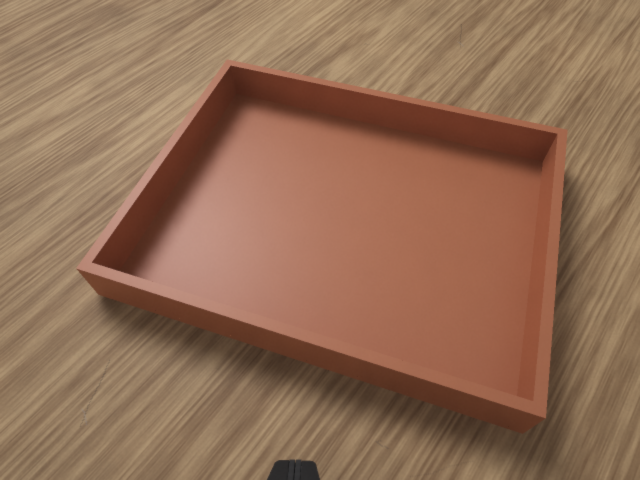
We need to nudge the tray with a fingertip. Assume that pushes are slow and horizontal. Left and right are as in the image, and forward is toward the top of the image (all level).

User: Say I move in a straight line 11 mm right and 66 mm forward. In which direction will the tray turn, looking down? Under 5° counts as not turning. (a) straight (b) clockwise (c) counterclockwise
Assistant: a
